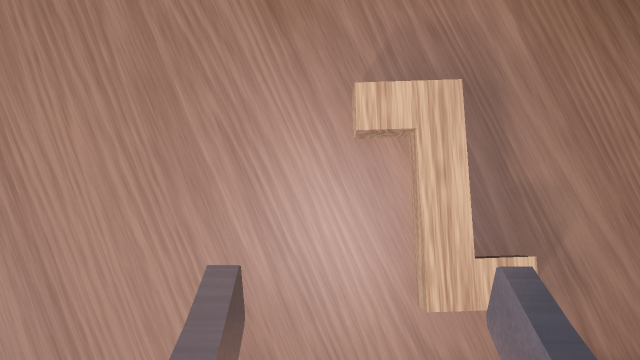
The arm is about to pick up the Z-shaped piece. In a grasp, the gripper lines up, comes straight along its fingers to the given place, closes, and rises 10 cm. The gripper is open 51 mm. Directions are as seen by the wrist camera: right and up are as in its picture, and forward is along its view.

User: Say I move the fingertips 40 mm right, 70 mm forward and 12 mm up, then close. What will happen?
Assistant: The fingers miss it, and close on air.

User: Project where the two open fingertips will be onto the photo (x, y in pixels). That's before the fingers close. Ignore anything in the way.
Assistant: (389, 212) and (535, 212)

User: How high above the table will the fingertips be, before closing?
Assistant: 23 mm
